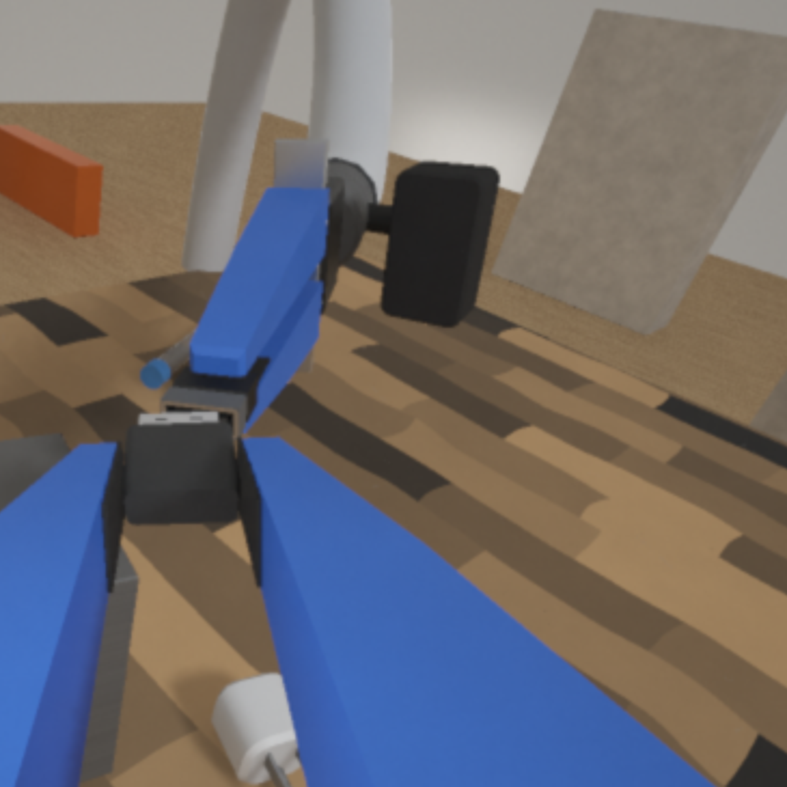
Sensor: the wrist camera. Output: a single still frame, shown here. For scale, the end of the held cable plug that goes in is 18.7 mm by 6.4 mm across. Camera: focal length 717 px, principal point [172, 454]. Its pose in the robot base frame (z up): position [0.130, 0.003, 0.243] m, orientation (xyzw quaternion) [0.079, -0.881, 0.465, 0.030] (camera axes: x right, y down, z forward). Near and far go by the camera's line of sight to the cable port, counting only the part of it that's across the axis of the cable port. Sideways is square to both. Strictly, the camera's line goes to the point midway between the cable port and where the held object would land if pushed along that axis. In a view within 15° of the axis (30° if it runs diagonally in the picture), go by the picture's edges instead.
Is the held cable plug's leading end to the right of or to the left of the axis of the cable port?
left
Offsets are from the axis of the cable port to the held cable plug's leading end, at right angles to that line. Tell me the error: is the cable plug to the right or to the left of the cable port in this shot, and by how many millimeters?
To the left, 3.9 millimeters
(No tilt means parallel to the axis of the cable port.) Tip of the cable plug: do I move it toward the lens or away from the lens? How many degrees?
Toward the lens, 10°
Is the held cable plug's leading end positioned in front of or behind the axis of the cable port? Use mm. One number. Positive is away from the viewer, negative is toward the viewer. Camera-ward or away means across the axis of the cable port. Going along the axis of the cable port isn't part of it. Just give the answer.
-6.2
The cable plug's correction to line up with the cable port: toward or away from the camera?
Away
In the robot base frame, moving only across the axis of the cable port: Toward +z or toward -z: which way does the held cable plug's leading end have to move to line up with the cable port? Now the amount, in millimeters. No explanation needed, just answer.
7.2 mm -z
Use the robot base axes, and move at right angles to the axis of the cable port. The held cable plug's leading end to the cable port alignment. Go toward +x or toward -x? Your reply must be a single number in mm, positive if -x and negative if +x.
+1.5
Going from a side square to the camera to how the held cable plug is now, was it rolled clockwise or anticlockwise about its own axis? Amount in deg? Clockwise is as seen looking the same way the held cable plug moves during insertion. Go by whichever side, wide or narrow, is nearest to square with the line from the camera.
0 degrees
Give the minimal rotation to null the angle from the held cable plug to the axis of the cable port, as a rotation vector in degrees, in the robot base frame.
[-3, 1, -19]
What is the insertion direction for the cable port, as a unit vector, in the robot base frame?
[-0.22, -0.98, 0.00]
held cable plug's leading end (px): [178, 423]
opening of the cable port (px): [199, 419]
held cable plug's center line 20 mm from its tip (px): [180, 467]
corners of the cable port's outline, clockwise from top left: [165, 404], [234, 413], [233, 435], [166, 426]
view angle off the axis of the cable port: 33 degrees
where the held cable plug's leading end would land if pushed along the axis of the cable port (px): [197, 395]
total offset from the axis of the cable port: 7.3 mm
